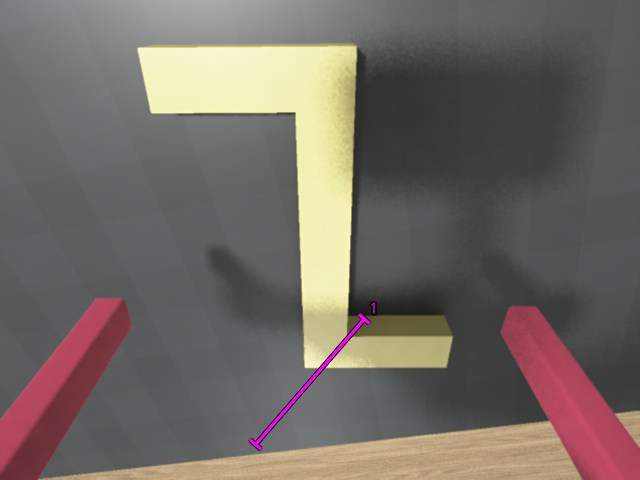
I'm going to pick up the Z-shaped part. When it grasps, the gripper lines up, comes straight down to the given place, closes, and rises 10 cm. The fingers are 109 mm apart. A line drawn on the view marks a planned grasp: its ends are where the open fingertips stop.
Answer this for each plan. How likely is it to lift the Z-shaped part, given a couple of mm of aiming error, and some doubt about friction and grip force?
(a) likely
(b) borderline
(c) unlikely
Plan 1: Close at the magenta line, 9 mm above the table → a
